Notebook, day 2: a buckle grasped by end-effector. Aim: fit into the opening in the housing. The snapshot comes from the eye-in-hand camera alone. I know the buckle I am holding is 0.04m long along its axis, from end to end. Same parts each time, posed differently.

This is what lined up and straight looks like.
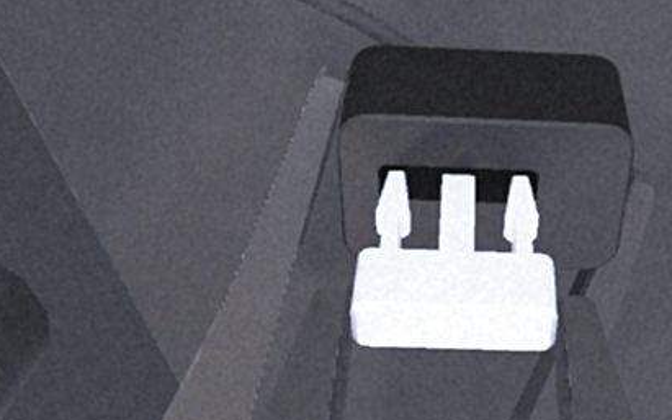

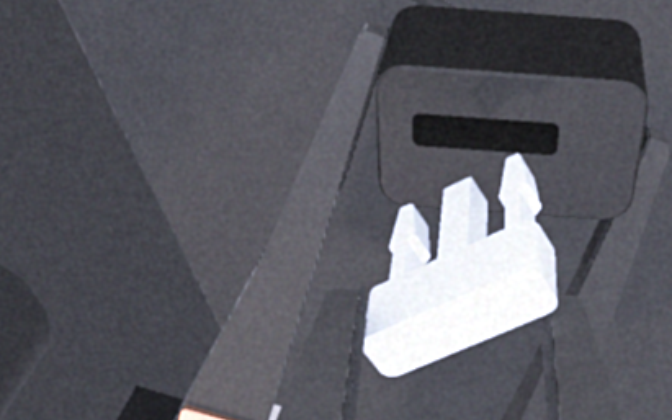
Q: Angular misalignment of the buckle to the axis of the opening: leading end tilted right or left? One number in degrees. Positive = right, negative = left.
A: -2
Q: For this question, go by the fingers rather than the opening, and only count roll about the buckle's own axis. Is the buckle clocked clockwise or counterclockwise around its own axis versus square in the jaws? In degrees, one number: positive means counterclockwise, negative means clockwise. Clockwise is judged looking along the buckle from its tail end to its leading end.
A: 31
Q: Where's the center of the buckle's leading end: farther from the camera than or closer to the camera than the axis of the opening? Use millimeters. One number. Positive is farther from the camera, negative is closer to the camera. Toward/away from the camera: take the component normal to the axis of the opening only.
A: -1

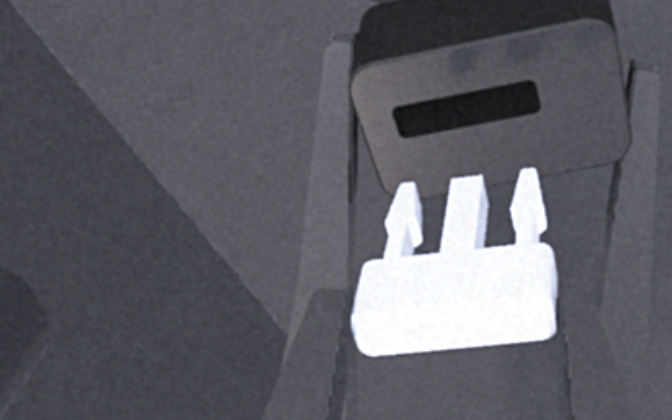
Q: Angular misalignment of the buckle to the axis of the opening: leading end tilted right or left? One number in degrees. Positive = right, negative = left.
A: 4
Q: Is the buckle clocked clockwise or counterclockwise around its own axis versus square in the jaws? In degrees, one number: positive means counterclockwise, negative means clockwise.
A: 13
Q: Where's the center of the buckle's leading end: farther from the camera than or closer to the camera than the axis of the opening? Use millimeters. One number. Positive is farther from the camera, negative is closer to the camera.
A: 3

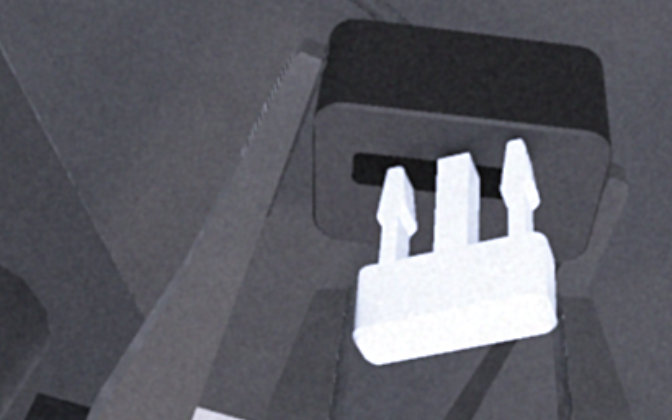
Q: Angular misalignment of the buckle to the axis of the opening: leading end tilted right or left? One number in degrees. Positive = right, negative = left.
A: -1
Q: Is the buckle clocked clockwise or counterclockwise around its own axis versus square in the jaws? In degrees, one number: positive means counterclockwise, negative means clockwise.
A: 19
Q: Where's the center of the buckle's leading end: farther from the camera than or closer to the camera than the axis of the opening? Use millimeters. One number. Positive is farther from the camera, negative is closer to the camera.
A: -3

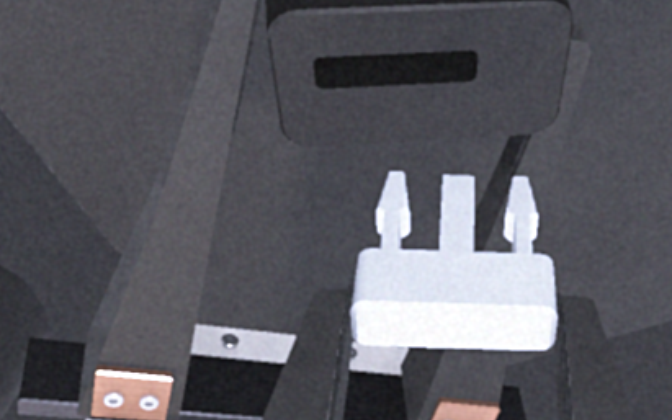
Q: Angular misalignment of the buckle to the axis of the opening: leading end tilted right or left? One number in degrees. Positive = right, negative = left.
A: 7
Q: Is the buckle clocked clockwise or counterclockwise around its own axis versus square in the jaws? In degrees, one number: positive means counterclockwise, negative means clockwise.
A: 0
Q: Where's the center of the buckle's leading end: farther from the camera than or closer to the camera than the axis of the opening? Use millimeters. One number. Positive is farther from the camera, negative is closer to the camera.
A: 15

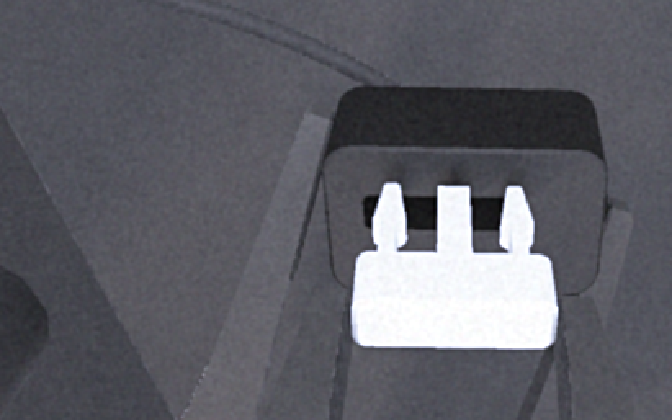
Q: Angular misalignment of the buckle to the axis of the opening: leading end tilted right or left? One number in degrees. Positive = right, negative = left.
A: -2
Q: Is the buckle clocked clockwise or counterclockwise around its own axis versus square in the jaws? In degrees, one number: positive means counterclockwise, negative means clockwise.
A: 0
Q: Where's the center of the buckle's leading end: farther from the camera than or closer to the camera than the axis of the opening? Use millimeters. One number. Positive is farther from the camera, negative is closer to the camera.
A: -5

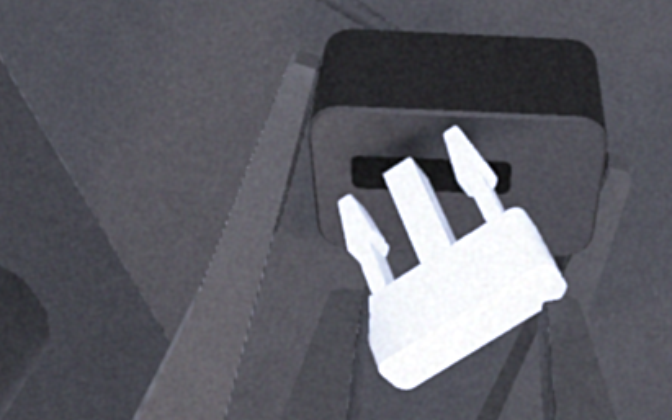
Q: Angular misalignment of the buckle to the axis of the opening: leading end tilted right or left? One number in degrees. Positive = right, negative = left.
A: -19
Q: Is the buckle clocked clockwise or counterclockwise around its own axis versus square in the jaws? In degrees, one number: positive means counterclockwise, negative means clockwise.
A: 29
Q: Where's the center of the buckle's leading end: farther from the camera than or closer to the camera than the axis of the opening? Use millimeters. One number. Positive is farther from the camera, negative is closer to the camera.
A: -3
